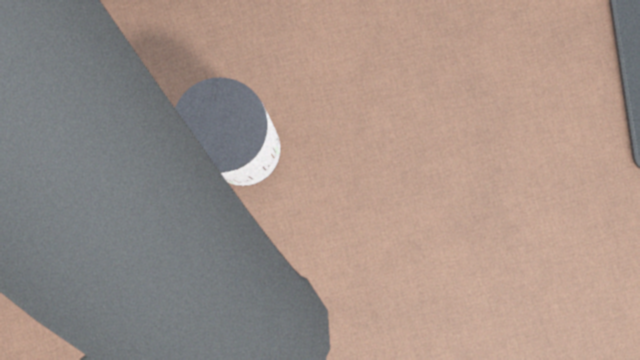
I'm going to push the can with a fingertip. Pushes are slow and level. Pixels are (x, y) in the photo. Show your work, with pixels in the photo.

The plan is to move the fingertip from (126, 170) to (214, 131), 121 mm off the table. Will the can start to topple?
Center of mass: (233, 138)
The push is 121 mm up, and the edge of the base is 26 mm past the center of mass.
Tipping takes table friction over about 0.2, and most tables have more.
Answer: Yes
